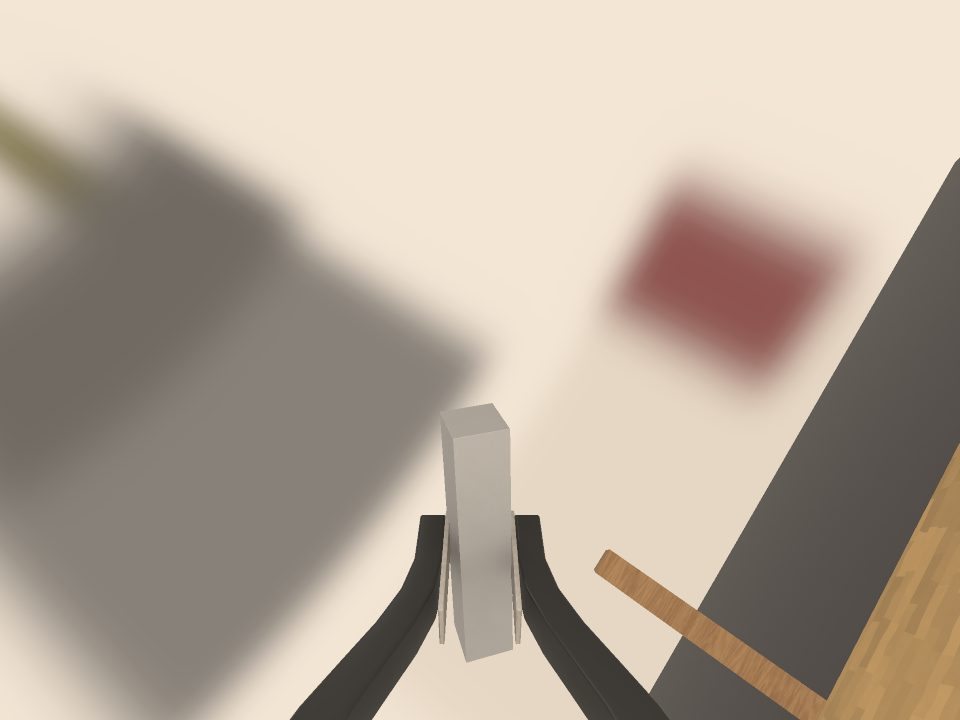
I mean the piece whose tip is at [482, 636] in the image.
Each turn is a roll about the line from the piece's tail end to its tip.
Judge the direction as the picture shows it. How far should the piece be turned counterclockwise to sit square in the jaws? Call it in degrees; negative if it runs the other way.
-16.4
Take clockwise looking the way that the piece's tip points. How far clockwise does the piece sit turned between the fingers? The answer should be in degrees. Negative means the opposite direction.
-16.4
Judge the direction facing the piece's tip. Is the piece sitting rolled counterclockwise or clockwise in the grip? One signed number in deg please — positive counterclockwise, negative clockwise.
-16.4
